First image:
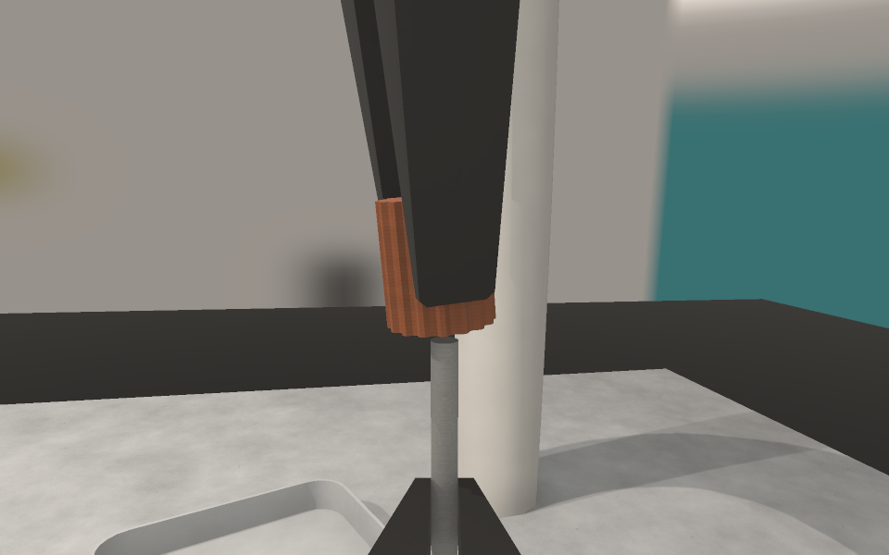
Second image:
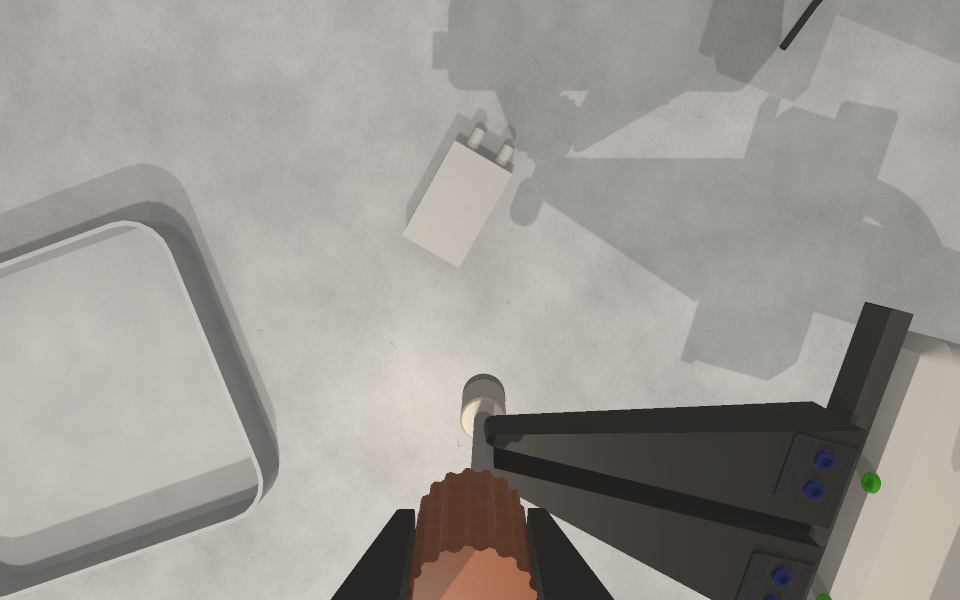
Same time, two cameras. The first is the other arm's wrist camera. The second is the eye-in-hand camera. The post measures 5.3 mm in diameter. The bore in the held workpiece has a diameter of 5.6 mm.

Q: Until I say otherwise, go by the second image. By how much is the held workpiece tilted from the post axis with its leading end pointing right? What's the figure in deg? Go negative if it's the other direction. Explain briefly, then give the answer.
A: Leading end at (471, 516)
20 mm back along its center line: (471, 587)
If it were straight, that would be at (468, 577)
The difference has a component of 3.7 px right
At about 6.15 px/mm, that's 3.7 / 6.15 = 0.6 mm
Its tail end leans asin(0.6 / 20) = 2° that way, so its leading end points left
Answer: -2
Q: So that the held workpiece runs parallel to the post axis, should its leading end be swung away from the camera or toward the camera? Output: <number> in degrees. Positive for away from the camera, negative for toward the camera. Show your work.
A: If it were straight, the held workpiece would be seen about 28° from end-on
It's seen about 33° from end-on
Its tail end leans 33 - 28 = 5° away from the camera, so its leading end points toward the camera
Answer: 5
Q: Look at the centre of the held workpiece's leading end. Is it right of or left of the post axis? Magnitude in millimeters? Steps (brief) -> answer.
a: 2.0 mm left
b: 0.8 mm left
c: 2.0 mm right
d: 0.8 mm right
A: Leading end at (471, 516), post at (481, 508)
Gap along the axis ≈ 3.2 mm
Pushed straight on, it lands at (471, 508)
Its miss has a component of 9.8 px left
Scale that way ≈ 5.01 px/mm
Offset = 9.8 / 5.01 = 2.0 mm
Answer: a
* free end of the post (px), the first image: (444, 340)
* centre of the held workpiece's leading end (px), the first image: (441, 321)
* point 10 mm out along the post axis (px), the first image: (444, 288)
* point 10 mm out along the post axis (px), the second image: (481, 534)
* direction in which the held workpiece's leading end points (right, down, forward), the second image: [-0.02, -0.23, 0.97]
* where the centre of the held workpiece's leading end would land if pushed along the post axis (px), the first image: (441, 337)
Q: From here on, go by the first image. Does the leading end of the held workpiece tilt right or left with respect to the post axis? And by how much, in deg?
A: 4° right
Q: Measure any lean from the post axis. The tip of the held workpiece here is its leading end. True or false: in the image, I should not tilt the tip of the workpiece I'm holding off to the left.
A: False
